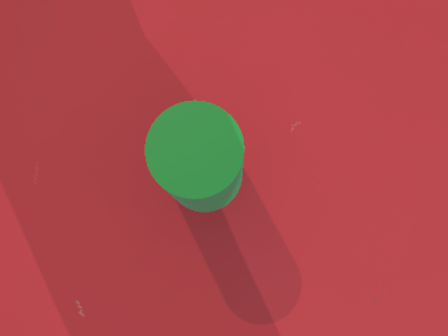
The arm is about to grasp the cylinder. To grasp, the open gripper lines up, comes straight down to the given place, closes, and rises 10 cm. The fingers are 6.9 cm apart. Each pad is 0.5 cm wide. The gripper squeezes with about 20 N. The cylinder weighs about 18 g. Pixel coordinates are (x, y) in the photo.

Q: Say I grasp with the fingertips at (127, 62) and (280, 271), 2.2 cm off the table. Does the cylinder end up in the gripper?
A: Yes
